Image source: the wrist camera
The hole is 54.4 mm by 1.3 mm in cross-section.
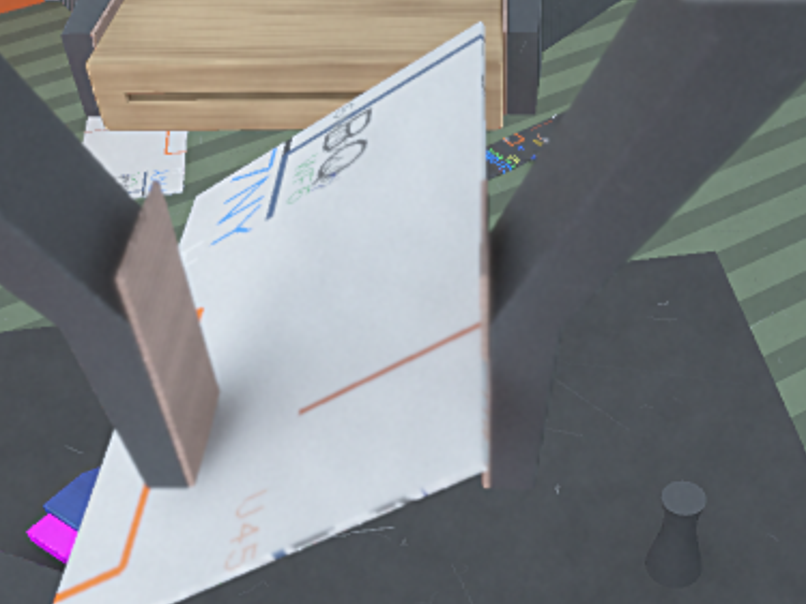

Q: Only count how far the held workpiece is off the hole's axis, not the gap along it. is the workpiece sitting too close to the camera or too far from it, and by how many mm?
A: too close to the camera, 4 mm

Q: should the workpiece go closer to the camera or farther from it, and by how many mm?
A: farther from the camera, 4 mm

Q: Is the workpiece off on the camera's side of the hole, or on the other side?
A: the camera's side

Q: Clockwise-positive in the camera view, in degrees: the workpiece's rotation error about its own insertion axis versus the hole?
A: -31.4°

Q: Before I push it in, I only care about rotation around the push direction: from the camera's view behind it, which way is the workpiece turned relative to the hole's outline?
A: Counterclockwise

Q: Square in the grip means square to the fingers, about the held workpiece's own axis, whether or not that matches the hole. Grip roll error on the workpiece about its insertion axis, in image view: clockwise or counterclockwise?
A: counterclockwise

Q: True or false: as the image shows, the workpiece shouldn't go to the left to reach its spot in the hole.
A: False
